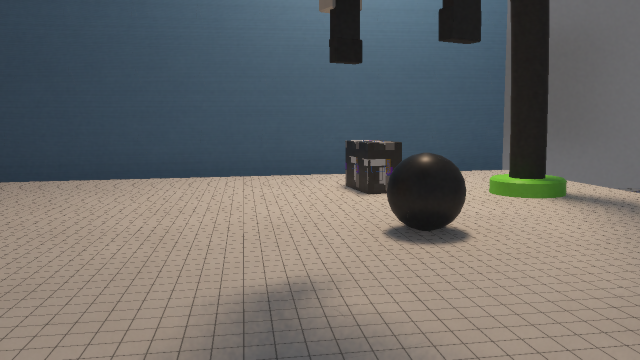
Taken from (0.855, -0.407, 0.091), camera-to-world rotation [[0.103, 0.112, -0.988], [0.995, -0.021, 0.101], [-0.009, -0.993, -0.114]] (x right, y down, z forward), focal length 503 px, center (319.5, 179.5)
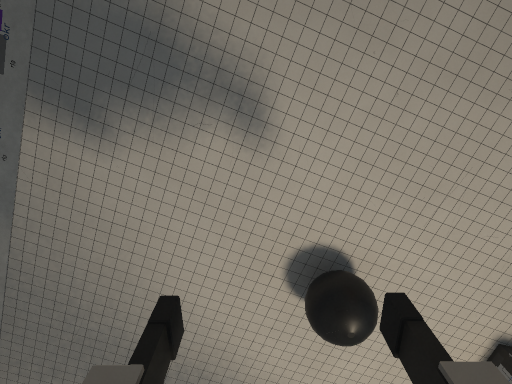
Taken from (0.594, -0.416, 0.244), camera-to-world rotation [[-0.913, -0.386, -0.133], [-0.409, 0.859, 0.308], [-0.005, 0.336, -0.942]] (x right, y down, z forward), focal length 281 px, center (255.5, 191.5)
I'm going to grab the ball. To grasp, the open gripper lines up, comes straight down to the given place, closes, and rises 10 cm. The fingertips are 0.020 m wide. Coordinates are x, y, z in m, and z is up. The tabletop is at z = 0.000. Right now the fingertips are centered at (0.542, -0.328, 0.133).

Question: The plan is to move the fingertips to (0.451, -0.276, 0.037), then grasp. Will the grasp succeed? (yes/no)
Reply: yes

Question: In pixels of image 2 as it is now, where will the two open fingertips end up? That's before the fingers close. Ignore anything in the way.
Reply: (283, 309) and (391, 308)
